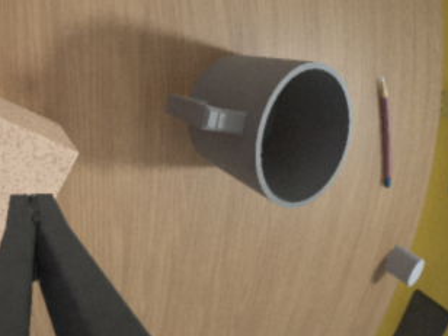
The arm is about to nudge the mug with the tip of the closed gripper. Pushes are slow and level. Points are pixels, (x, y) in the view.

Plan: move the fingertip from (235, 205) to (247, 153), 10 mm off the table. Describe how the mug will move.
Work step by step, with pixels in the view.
In the view, it goes mostly up.
The center of mass is at (255, 119). Projected to the push's height, it's at (236, 113).
The push's line passes right of the center of mass.
Pushing up, right of the center of mass, turns it counterclockwise.
Answer: It slides, and turns counterclockwise by about 5° (seen from above).
